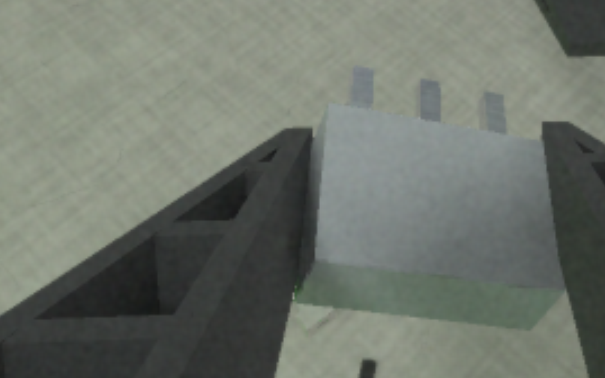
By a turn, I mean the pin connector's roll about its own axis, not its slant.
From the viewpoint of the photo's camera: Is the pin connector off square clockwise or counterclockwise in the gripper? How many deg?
clockwise, 19°
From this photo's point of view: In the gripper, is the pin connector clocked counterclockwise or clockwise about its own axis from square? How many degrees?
clockwise, 19°
